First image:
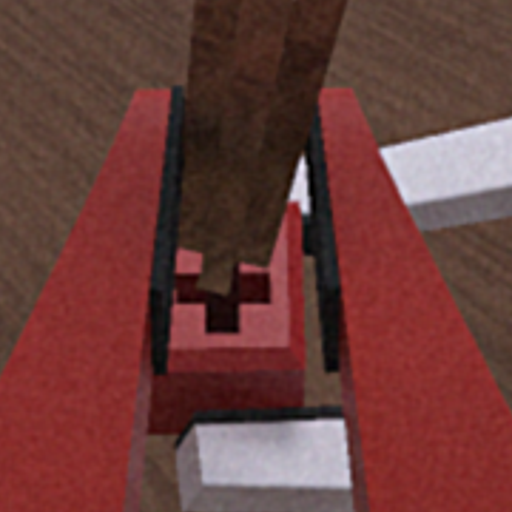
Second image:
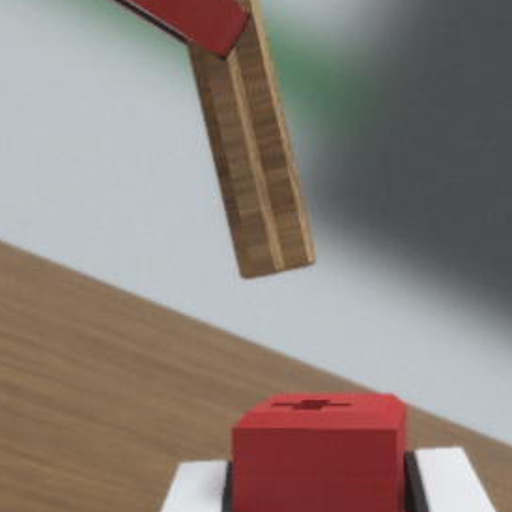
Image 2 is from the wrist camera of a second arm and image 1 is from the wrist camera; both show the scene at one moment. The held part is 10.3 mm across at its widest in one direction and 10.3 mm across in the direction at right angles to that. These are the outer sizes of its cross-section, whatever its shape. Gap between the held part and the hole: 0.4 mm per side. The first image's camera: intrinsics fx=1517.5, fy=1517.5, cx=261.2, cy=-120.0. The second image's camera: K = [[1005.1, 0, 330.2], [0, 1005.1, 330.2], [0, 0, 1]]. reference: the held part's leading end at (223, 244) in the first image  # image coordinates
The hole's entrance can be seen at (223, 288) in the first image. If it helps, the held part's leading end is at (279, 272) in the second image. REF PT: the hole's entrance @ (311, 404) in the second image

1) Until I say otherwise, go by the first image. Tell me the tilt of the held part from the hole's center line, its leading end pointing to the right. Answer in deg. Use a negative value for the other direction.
-4
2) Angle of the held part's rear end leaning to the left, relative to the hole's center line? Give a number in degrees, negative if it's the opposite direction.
-4
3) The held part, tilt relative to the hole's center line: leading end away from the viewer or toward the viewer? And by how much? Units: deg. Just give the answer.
Away, 12 degrees
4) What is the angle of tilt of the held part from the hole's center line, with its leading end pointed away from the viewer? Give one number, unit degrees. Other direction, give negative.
12
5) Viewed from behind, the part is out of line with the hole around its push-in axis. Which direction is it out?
Clockwise
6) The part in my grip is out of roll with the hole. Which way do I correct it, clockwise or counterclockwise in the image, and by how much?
Counterclockwise, by 12°.
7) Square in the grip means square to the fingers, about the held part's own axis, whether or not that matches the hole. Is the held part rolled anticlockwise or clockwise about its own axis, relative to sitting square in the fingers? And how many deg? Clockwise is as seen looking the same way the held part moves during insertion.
Clockwise, 13 degrees
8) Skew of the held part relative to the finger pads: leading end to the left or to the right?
Left
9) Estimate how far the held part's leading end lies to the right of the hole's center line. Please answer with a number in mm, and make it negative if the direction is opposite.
0.2
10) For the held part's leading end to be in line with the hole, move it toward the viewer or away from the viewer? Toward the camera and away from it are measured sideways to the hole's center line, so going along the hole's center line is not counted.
Away
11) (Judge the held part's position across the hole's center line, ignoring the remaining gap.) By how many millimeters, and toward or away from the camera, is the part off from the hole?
4.2 mm toward the camera.
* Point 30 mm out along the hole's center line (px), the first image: (219, 152)
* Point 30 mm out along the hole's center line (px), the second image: (308, 186)
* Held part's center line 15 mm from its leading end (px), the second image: (254, 165)
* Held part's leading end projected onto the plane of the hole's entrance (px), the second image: (281, 405)
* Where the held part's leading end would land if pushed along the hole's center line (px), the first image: (225, 321)
